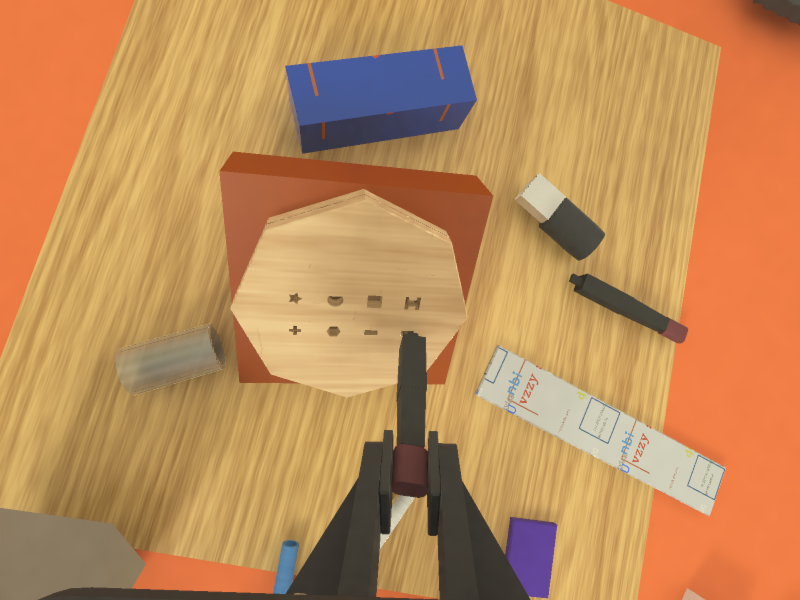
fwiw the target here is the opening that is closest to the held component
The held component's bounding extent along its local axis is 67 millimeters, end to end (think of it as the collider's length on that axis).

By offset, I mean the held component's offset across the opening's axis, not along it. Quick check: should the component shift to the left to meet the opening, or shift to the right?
It should shift to the left.
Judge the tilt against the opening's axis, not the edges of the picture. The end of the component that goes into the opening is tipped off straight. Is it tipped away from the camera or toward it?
away
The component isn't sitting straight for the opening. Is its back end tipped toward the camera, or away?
Toward
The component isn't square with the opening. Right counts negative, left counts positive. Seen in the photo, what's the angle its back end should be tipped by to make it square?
-9°
